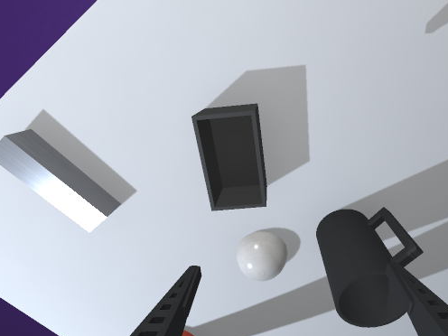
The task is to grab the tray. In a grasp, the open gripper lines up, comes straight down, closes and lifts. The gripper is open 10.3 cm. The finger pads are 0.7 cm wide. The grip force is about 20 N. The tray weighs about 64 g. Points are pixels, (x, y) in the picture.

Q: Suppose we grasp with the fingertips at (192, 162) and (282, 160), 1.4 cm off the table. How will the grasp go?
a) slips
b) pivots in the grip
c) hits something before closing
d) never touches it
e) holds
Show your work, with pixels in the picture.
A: Way in: clear.
The fingers overlap it by 3.2 cm from their tips.
Width at the pads: 5.9 cm
Once gripped, the pads press on it about 5° from head-on.
Weight: about 64 g
Center of mass: (235, 155), 1.0 cm horizontally from the middle of where it's gripped
The pads can hold that.
Answer: e
